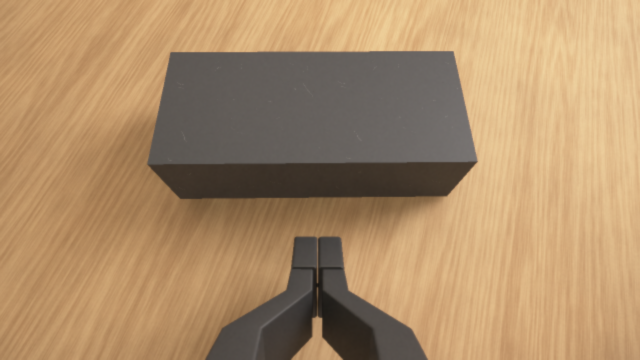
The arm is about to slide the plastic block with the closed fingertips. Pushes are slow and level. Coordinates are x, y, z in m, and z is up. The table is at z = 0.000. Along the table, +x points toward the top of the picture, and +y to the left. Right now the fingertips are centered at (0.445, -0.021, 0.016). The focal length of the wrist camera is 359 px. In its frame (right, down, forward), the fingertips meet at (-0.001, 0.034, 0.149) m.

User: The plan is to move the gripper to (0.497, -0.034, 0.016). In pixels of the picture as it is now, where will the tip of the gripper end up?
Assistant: (346, 150)

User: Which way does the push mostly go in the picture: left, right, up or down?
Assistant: up

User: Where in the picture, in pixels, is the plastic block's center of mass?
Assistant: (313, 126)

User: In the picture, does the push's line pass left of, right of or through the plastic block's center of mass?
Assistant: Right of it

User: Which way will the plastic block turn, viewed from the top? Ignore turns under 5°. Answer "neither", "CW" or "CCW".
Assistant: CCW
